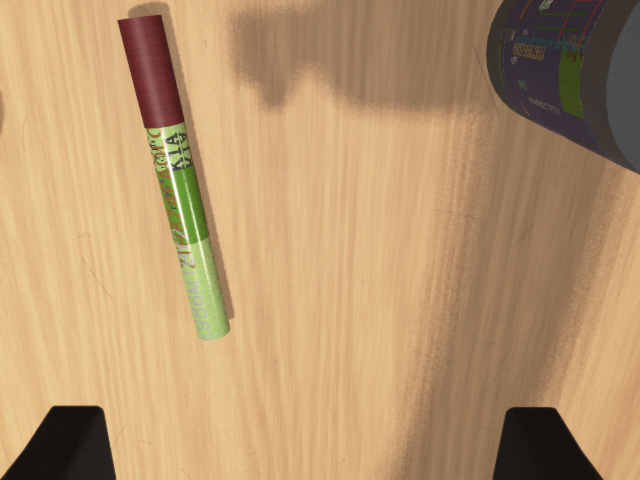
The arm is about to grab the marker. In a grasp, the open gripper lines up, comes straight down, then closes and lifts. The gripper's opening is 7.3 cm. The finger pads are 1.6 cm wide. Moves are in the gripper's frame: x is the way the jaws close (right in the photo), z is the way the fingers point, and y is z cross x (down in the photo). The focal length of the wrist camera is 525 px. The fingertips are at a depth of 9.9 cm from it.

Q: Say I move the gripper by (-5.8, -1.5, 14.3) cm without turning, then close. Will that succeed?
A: Yes.

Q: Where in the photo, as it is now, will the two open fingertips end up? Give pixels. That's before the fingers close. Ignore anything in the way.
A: (85, 160) and (258, 163)

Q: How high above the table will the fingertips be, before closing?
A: 0.5 cm

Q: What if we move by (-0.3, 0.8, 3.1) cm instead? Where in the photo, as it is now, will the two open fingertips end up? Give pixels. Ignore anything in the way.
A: (148, 374) and (442, 376)

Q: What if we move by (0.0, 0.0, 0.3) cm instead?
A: (116, 432) and (493, 433)

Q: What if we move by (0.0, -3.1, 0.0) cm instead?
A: (85, 300) and (526, 304)

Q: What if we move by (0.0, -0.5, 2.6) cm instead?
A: (147, 339) and (464, 341)

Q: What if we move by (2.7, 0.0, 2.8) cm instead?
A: (269, 353) and (572, 355)
